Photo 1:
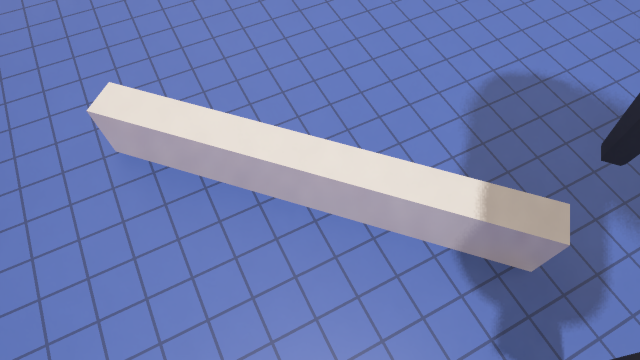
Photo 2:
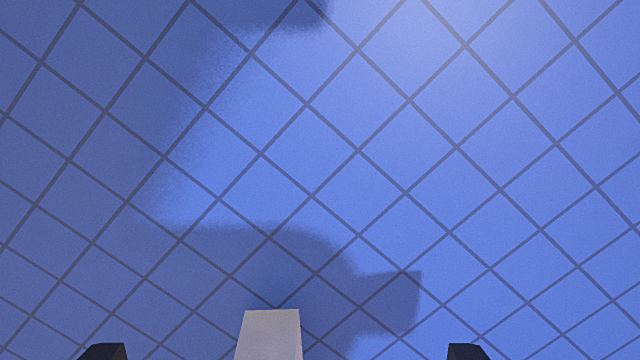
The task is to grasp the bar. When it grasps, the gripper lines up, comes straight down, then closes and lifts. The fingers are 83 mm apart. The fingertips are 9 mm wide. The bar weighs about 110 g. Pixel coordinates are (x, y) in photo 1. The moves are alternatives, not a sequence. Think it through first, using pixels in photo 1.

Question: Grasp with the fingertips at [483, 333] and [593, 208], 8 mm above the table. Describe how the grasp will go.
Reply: Way in: clear.
The fingers overlap it by 24 mm from their tips.
They meet a corner or a slope.
That's too steep for friction to hold.
Answer: It slips out as the fingers close.

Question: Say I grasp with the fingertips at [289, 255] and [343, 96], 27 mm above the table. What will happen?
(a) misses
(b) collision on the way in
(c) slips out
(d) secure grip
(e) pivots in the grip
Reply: Way in: clear.
The fingers overlap it by 5 mm from their tips.
Width at the pads: 18 mm
Once gripped, the pads press on it head-on.
Weight: about 110 g
Center of mass: [314, 174], 3 mm horizontally from the middle of where it's gripped
The pads can hold that.
Answer: d

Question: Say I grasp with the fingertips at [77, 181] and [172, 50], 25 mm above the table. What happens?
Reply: Way in: clear.
The fingers overlap it by 7 mm from their tips.
Width at the pads: 17 mm
Once gripped, the pads press on it head-on.
Weight: about 110 g
Center of mass: [314, 174], 92 mm horizontally from the middle of where it's gripped
The pads can hold that.
Answer: It's held firmly, and lifts cleanly.
